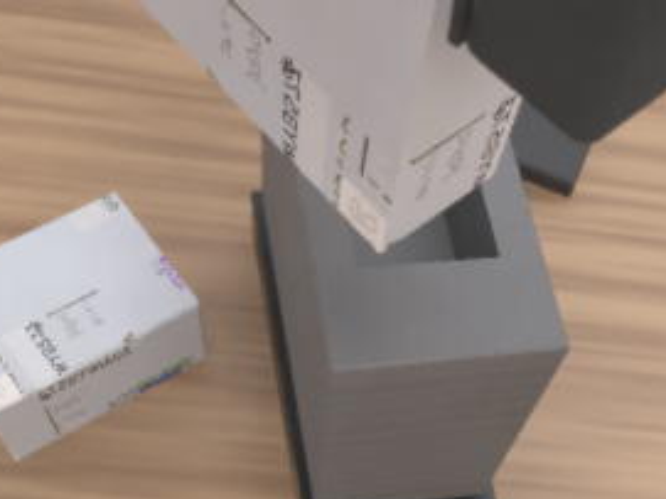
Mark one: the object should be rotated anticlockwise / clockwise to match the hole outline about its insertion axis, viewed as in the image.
clockwise
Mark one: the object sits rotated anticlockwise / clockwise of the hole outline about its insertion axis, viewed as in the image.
anticlockwise
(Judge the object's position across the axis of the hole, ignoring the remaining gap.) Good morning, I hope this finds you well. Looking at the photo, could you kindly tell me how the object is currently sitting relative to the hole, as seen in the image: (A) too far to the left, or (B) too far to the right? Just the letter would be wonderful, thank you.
A
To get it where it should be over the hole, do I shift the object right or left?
right
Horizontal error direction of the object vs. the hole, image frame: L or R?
L
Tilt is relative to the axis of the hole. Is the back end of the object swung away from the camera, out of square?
No
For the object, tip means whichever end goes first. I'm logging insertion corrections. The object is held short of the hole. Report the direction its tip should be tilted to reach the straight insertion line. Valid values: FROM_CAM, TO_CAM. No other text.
TO_CAM
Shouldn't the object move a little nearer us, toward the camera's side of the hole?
No
